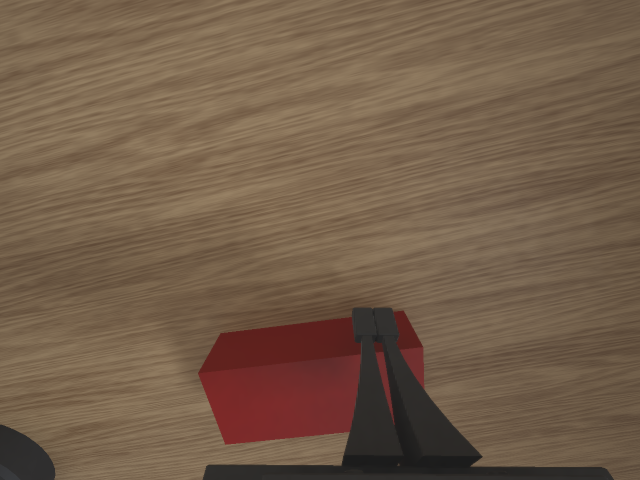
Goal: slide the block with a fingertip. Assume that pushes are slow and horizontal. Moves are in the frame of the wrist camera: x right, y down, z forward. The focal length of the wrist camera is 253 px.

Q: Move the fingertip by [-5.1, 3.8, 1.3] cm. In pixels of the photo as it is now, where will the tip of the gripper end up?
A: [272, 376]

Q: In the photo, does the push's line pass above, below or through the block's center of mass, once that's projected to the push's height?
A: Above it

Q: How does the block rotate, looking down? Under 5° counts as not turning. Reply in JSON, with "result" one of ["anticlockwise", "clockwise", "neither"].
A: {"result": "anticlockwise"}

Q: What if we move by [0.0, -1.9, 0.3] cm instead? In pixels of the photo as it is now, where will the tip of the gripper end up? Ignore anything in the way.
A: [370, 272]
